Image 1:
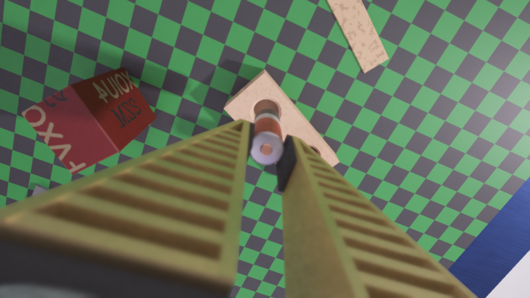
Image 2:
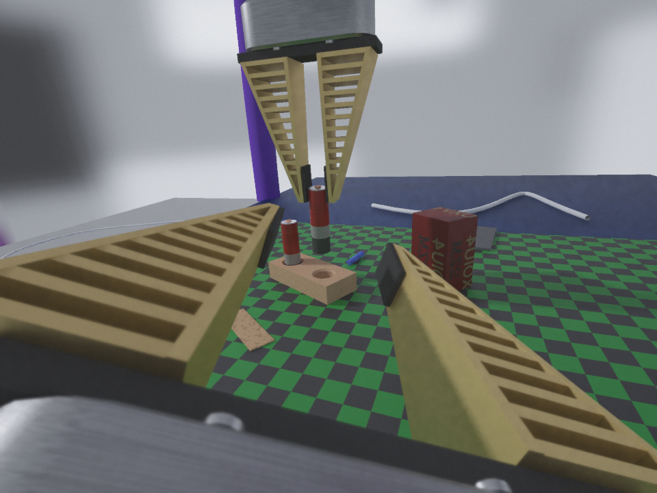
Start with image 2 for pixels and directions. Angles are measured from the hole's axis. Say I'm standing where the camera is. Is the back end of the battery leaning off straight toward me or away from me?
Toward
